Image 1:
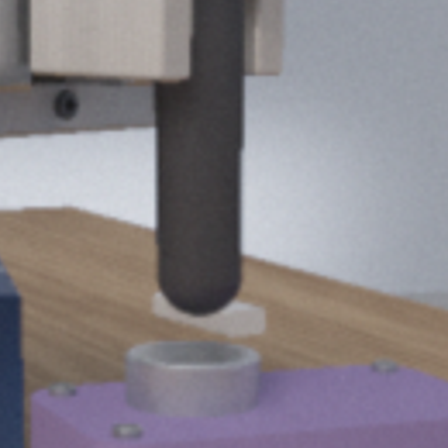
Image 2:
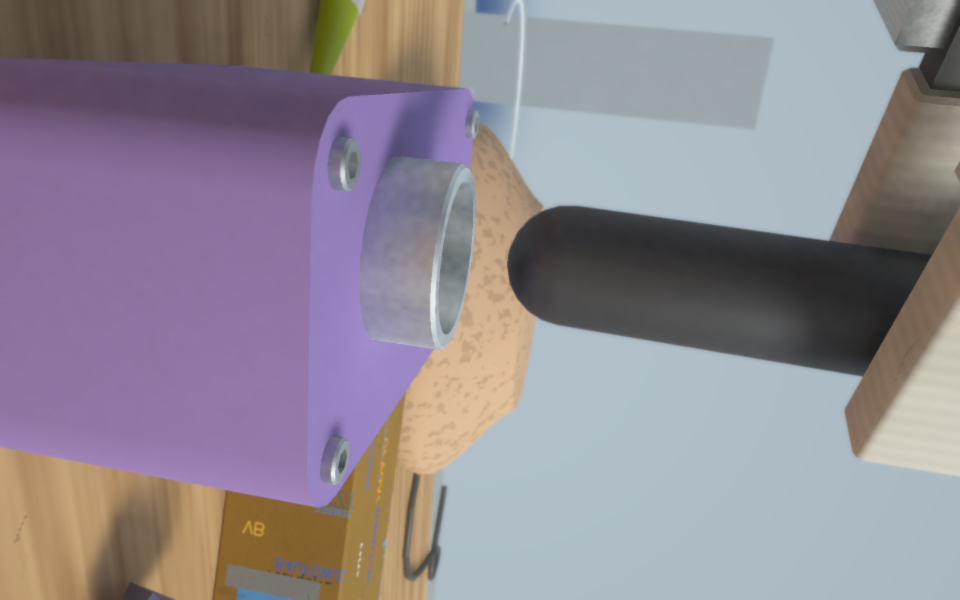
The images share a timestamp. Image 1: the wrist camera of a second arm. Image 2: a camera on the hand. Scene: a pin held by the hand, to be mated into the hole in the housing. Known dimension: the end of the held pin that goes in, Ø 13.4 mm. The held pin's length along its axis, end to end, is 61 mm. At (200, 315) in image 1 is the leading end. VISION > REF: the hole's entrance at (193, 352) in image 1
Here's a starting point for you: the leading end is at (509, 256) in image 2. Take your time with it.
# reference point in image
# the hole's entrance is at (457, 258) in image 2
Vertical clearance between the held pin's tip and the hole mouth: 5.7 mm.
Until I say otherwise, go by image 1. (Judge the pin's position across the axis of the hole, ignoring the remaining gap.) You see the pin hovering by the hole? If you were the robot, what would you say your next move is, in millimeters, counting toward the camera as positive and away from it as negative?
+1.1 mm
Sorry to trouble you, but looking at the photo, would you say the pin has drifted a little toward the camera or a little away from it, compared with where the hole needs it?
away
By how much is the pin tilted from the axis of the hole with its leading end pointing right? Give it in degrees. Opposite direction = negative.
1
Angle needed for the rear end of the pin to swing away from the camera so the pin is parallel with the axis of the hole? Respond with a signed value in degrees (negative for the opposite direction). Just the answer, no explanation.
1
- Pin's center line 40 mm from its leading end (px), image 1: (198, 47)
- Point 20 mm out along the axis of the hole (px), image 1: (195, 222)
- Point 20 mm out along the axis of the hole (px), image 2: (638, 282)
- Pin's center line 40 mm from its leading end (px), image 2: (890, 315)
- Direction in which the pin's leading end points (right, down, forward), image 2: [-0.97, -0.16, 0.17]
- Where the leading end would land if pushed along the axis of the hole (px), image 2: (460, 250)
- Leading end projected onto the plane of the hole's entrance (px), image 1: (199, 351)
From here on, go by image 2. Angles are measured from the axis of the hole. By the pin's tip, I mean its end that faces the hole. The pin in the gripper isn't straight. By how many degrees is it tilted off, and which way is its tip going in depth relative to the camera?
2°, tip away from the camera
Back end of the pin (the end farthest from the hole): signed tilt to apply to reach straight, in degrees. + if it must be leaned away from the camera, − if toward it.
2°
